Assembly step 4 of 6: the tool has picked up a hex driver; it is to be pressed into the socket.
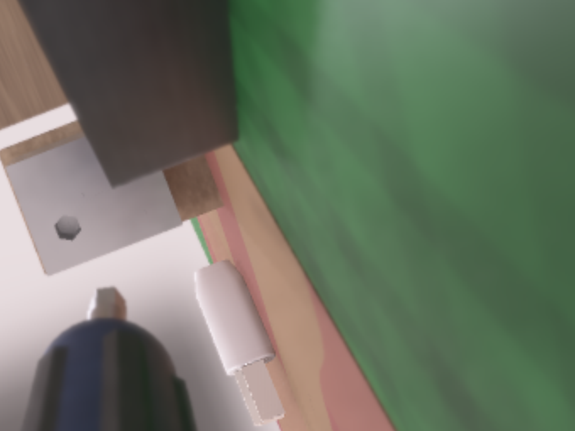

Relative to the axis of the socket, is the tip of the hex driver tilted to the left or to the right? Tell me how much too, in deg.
1° right
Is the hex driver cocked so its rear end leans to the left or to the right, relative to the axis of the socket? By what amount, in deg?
1° left
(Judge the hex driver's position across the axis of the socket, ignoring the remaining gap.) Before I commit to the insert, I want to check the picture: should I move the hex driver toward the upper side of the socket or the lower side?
Move it toward the lower side in the picture.
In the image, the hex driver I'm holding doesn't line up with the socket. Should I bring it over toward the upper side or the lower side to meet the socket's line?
lower
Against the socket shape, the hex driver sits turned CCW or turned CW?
CCW
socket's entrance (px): (67, 227)
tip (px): (107, 302)
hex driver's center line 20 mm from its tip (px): (107, 344)
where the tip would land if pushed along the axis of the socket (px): (103, 220)
